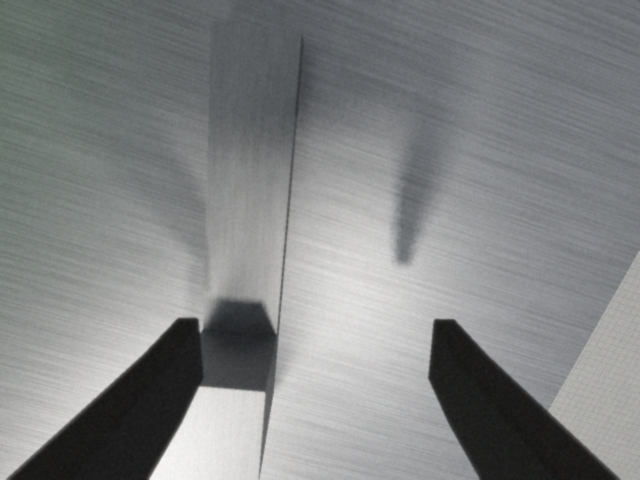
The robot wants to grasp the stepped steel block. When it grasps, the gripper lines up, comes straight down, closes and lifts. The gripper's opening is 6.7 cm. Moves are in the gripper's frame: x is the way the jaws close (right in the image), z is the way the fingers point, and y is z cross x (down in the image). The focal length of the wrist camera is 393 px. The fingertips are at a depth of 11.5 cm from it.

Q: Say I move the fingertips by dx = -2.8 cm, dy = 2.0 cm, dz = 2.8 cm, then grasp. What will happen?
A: It's held firmly, and lifts cleanly.

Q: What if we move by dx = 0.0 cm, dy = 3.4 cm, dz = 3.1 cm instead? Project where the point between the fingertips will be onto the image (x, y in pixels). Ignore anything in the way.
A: (316, 383)

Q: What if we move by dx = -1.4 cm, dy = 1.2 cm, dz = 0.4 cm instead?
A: (272, 377)
